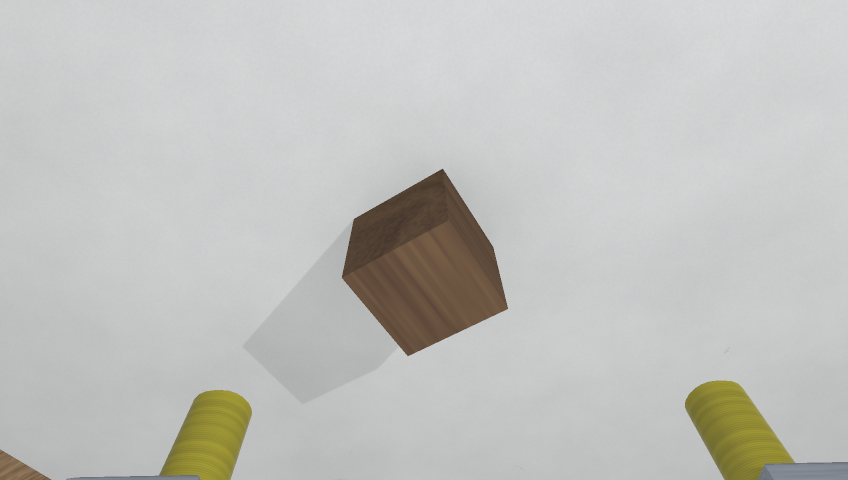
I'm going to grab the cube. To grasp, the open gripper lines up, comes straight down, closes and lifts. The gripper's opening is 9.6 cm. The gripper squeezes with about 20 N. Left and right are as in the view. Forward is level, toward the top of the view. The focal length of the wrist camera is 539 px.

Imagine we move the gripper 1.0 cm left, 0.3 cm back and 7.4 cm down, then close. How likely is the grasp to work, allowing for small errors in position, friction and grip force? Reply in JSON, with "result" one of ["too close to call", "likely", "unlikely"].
{"result": "likely"}

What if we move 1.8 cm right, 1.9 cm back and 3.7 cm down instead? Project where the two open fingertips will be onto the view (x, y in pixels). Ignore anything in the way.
[354, 354] and [674, 348]

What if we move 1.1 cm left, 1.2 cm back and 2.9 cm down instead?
[246, 357] and [590, 351]

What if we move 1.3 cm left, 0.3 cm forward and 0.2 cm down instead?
[195, 391] and [626, 383]

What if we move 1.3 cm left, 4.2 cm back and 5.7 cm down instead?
[276, 365] and [549, 360]

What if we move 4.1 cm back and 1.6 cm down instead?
[290, 463] and [624, 456]

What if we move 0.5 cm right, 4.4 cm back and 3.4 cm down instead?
[317, 419] and [618, 413]
